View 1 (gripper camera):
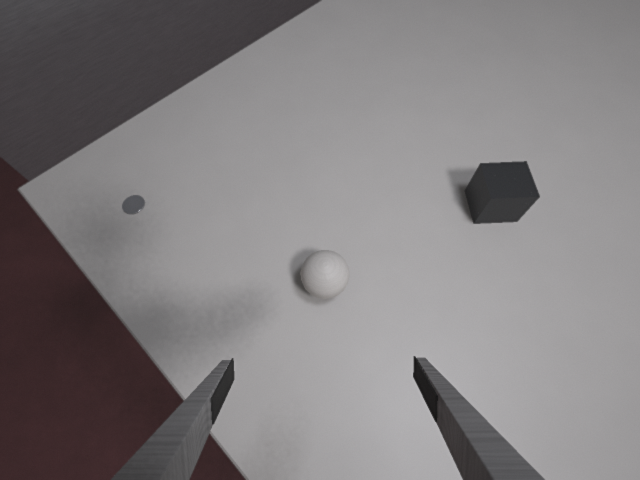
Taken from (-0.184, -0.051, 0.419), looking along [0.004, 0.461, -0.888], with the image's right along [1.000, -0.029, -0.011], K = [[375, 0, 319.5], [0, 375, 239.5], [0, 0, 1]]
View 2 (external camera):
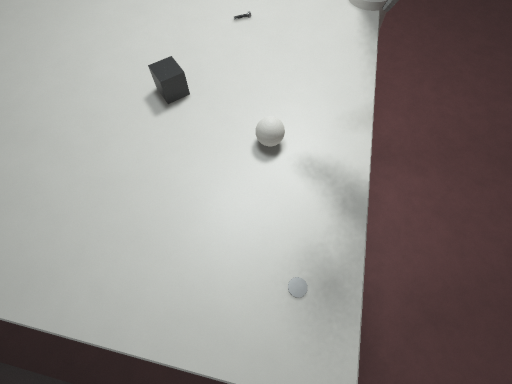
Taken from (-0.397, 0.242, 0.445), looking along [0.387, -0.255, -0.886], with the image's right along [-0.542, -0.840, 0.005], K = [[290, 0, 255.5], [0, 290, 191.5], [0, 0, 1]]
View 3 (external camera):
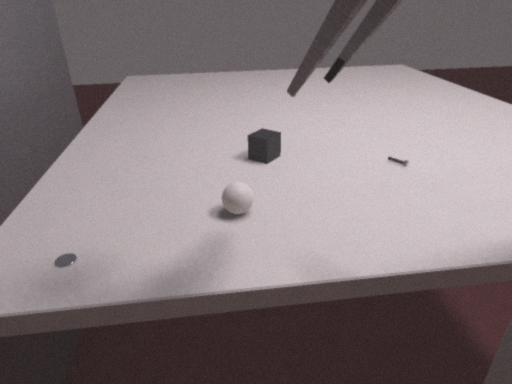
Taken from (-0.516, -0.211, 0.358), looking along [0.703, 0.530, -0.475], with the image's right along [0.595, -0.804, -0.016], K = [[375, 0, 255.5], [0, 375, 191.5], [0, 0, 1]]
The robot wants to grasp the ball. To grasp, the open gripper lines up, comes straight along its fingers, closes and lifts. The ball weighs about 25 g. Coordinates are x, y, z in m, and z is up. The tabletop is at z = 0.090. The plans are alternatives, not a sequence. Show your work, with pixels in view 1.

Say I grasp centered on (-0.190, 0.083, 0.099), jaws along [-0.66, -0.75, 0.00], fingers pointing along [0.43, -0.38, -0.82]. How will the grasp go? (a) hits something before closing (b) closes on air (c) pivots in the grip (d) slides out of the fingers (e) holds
Open fingertips: (289, 297) and (336, 245)
Their height above the table: 0.009 m
Way in: clear.
The fingers overlap it by 0.019 m from their tips.
They meet a corner or a slope.
That's too steep for friction to hold.
Answer: d

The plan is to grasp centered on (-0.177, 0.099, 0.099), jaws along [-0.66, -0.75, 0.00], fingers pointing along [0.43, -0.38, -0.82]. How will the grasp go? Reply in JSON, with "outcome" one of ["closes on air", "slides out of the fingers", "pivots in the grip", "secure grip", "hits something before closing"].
Open fingertips: (303, 281) and (348, 231)
Their height above the table: 0.009 m
Way in: a finger hits the ball at (301, 276).
Answer: {"outcome": "hits something before closing"}

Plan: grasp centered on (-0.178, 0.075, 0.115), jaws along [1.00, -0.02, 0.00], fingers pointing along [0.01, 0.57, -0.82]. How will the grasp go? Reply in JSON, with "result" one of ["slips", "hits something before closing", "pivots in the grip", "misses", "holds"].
Open fingertips: (287, 272) and (364, 271)
Their height above the table: 0.025 m
Way in: clear.
The fingers overlap it by 0.019 m from their tips.
Width at the pads: 0.041 m
Once gripped, the pads press on it about 15° from head-on.
Weight: about 25 g
Center of mass: (325, 274)
The pads can hold that.
Answer: {"result": "holds"}

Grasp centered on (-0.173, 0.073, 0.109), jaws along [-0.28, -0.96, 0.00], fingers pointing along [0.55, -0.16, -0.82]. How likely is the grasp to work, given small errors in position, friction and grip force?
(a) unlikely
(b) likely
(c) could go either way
Open fingertips: (322, 312) and (341, 243)
Their height above the table: 0.019 m
Way in: clear.
The fingers overlap it by 0.027 m from their tips.
Width at the pads: 0.042 m
Once gripped, the pads press on it head-on.
Weight: about 25 g
Center of mass: (325, 274)
The pads can hold that.
Answer: b
